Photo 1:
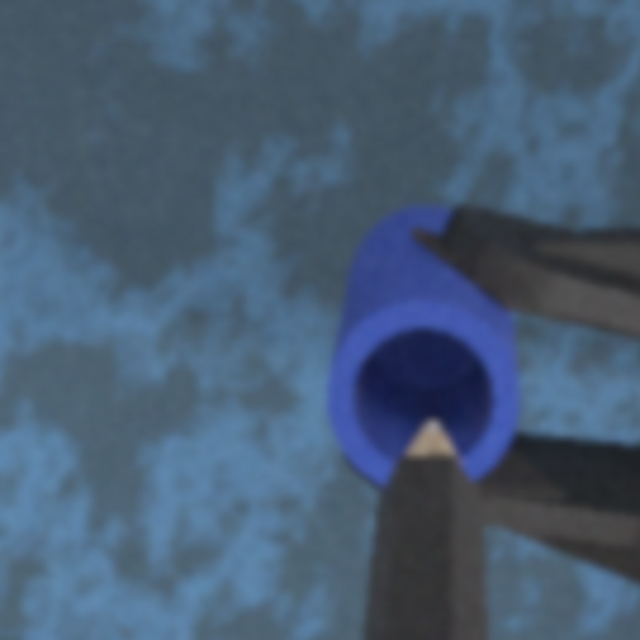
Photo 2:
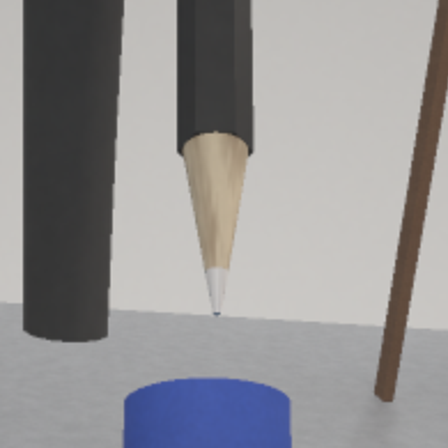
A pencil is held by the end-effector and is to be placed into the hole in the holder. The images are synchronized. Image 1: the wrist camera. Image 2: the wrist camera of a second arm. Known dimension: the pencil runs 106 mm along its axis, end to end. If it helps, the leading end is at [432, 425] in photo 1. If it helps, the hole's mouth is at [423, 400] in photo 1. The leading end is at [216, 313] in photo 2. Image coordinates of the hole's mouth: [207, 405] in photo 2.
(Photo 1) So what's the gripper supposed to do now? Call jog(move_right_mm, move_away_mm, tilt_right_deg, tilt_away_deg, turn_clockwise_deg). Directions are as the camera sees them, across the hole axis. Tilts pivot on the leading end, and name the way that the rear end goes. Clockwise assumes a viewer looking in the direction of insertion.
jog(-1.0, 0.9, 0, 0, 0)
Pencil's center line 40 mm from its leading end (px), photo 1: [426, 583]
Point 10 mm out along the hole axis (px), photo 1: [421, 431]
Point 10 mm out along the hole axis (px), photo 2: [206, 324]
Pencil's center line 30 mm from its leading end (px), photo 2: [215, 83]
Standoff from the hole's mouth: 11.1 mm
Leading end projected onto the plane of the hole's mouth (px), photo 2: [217, 403]
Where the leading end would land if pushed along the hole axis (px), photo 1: [433, 391]
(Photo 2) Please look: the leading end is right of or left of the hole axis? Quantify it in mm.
Right, 1.2 mm
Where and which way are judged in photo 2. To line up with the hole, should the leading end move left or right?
Left
